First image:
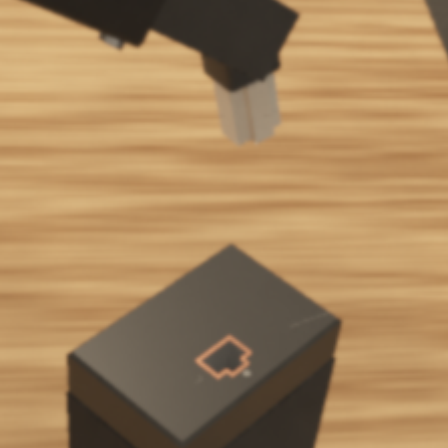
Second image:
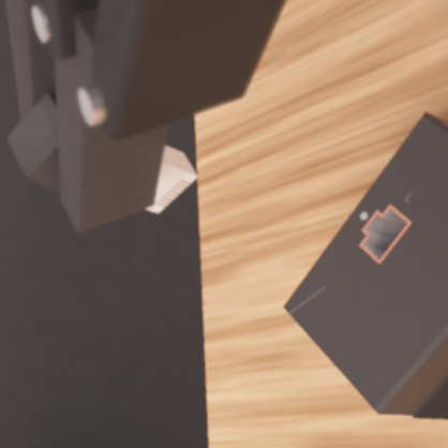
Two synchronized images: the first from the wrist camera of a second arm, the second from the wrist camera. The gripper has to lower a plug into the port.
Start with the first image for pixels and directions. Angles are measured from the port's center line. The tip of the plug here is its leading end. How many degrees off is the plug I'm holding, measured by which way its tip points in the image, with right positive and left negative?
13.0°
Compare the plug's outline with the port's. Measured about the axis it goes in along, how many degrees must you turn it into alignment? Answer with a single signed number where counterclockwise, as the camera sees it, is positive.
+13.3 degrees
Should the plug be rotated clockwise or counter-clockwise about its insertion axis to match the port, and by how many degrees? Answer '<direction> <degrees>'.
counter-clockwise 13.3
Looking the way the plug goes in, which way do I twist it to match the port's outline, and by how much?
Counterclockwise, 13.3°
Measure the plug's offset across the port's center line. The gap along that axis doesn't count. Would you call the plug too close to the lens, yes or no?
No
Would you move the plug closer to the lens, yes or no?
Yes
